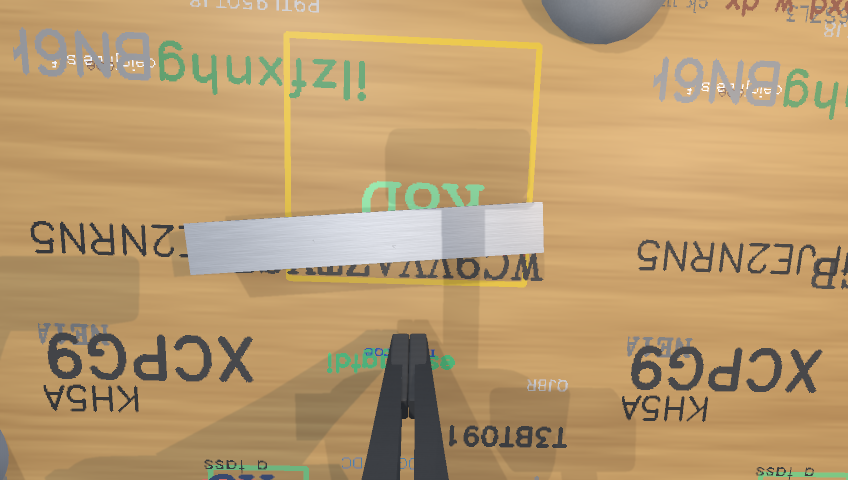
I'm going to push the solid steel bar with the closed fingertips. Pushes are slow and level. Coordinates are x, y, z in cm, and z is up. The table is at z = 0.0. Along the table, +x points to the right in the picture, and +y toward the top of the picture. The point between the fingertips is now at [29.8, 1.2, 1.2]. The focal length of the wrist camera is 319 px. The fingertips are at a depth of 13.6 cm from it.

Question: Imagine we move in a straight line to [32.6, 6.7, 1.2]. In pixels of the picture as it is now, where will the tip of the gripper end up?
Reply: [477, 212]

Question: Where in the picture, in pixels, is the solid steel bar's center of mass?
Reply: [371, 235]

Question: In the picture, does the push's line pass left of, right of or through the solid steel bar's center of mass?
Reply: Right of it

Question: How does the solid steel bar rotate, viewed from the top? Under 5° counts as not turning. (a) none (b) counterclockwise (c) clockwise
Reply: b

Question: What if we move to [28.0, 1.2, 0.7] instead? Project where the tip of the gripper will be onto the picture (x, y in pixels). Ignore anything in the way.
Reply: [369, 338]
